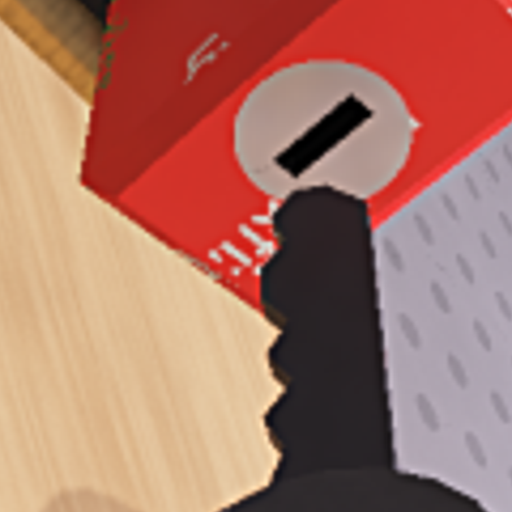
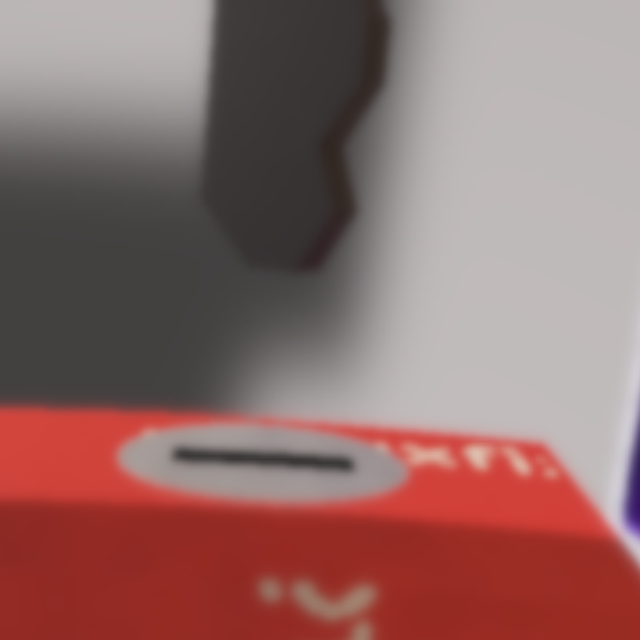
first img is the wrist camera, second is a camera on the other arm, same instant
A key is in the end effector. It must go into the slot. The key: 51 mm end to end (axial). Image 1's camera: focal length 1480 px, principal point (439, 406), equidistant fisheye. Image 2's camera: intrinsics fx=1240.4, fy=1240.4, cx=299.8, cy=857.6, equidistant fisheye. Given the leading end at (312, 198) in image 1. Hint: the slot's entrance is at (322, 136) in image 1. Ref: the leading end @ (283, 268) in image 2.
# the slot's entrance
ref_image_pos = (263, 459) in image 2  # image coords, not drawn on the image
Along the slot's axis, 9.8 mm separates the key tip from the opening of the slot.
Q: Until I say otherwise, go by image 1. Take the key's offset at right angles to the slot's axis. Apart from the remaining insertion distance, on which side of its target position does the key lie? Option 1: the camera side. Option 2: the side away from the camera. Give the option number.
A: 1

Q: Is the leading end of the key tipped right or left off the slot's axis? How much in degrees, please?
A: 0 degrees

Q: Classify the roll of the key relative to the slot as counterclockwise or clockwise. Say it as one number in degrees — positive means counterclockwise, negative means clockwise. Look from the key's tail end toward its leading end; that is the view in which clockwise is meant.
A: -35

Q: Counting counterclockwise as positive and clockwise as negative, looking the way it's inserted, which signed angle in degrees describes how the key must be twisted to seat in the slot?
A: 35°
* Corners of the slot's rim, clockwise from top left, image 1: (271, 159), (351, 92), (375, 113), (295, 178)
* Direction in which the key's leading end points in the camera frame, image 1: [-0.10, -0.69, 0.72]
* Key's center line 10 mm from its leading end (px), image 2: (299, 58)
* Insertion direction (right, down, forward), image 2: [-0.07, 0.83, 0.55]
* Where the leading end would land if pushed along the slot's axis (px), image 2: (269, 467)
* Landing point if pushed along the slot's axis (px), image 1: (308, 129)
